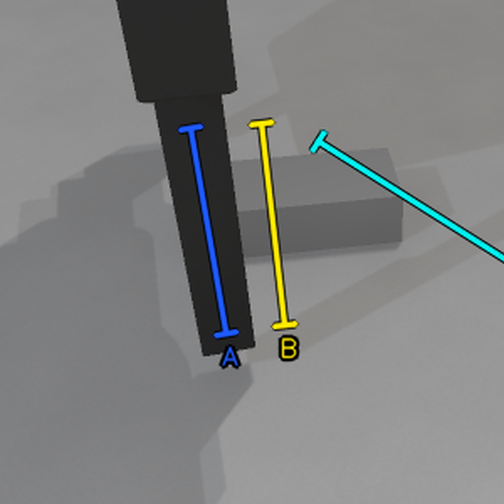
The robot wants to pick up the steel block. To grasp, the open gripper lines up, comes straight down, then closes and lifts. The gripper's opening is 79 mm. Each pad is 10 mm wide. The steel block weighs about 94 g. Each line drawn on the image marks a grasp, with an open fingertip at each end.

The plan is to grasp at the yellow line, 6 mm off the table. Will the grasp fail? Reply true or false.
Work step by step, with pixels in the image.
Open fingertips: [261, 123] and [284, 325]
Way in: clear.
The fingers overlap it by 8 mm from their tips.
Width at the pads: 19 mm
Once gripped, the pads press on it head-on.
Weight: about 94 g
Center of mass: [300, 202], 7 mm horizontally from the middle of where it's gripped
The pads can hold that.
Answer: false
